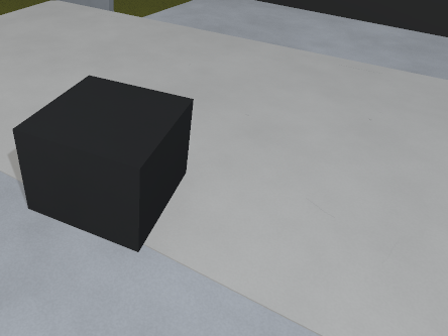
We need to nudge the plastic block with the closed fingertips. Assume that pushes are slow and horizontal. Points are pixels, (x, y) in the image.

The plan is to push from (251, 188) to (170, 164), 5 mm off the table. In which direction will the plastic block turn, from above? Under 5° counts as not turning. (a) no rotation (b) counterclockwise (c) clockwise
b
